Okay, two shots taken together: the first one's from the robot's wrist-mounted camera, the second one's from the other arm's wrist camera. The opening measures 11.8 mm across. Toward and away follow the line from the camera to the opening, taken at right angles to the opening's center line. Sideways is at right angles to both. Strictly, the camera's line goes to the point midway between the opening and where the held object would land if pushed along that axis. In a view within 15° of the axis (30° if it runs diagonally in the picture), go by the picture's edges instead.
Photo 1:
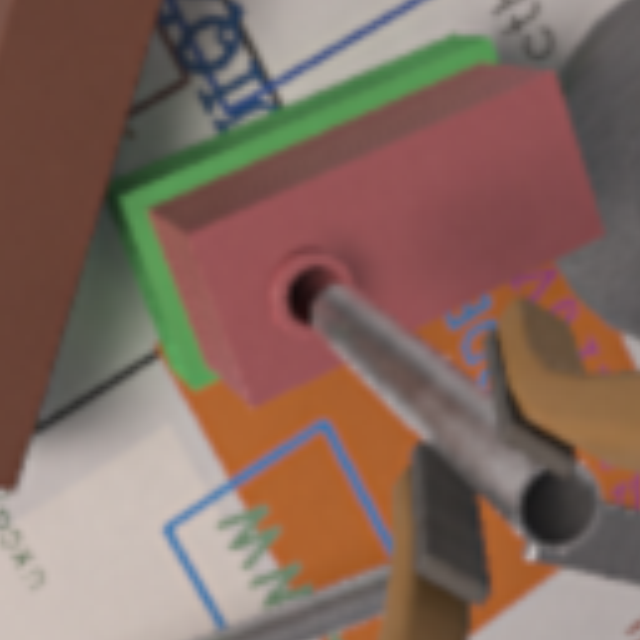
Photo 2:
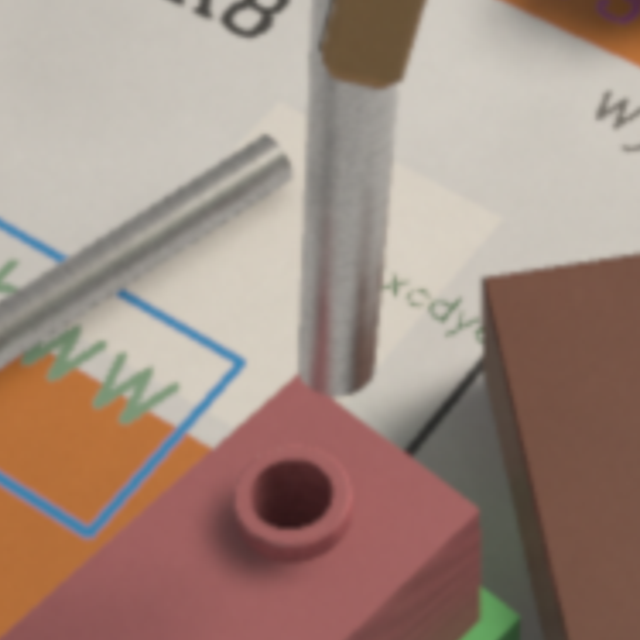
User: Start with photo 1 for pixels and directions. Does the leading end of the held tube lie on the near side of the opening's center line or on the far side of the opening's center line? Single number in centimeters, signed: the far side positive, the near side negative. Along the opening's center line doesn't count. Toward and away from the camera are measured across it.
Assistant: -0.83
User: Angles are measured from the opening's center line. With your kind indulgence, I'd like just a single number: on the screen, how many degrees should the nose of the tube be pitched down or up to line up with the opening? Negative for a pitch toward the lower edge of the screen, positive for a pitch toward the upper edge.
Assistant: -3.5°
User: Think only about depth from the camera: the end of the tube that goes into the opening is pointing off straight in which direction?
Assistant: Away from the camera
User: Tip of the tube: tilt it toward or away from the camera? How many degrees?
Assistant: Toward, 5.6°
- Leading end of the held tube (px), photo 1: (341, 314)
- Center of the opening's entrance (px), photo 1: (316, 296)
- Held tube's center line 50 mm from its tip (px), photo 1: (439, 400)
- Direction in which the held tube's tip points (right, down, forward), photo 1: [-0.24, -0.09, 0.97]
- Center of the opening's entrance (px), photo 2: (291, 494)
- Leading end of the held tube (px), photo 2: (336, 365)
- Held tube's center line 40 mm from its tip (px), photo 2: (350, 143)
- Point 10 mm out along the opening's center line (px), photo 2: (285, 455)
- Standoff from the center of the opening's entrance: 3.12 cm
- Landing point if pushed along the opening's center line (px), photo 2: (351, 495)
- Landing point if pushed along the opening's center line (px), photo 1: (279, 277)
